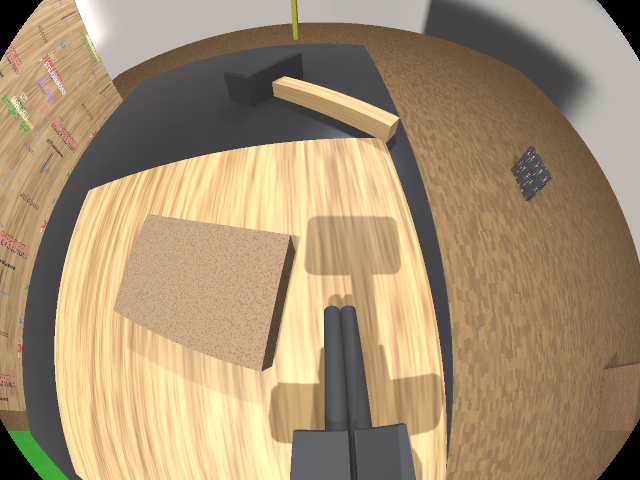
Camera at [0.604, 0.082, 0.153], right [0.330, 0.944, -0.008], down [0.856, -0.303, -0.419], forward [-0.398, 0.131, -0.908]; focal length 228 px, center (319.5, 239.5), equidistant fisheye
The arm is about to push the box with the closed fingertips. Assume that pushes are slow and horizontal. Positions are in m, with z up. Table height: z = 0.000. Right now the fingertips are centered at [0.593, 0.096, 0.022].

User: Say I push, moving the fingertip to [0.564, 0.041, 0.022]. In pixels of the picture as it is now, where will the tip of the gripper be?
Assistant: [235, 294]

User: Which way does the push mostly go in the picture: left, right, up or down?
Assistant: left

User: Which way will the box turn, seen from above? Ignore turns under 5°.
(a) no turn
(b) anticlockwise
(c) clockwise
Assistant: a
